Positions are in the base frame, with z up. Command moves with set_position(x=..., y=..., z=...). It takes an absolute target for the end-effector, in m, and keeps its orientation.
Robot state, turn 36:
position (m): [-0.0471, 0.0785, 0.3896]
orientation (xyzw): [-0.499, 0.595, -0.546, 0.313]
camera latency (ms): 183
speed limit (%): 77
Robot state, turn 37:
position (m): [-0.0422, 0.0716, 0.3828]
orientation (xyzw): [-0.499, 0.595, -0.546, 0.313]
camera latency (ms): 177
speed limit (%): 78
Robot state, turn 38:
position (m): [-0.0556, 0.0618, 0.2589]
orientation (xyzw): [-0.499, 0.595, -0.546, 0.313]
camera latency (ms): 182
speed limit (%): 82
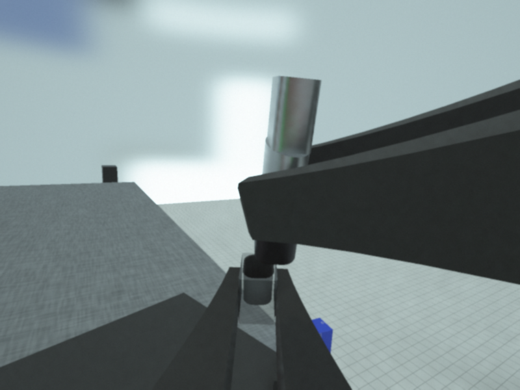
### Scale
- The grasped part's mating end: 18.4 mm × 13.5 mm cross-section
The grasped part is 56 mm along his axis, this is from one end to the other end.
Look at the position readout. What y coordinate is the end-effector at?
0.0618 m
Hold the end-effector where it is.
set_position(x=-0.0556, y=0.0618, z=0.2589)
